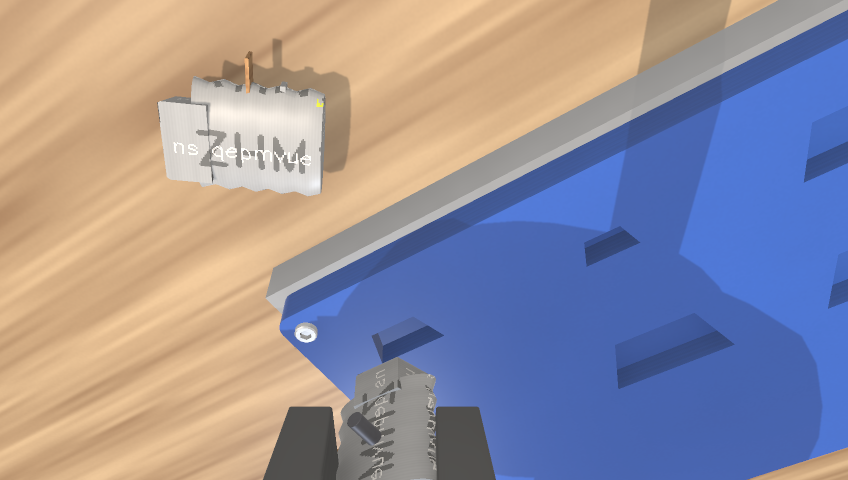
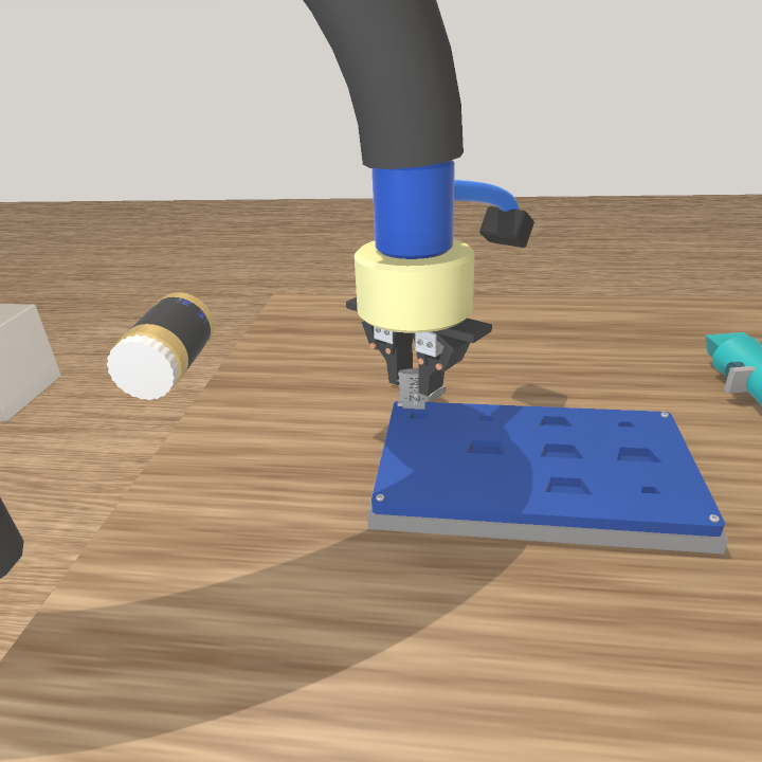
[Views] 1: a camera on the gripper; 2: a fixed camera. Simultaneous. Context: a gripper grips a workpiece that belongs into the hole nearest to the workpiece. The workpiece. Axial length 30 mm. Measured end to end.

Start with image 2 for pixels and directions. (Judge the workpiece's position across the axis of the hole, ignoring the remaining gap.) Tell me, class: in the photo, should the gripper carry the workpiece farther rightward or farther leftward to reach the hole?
It should carry it farther rightward.
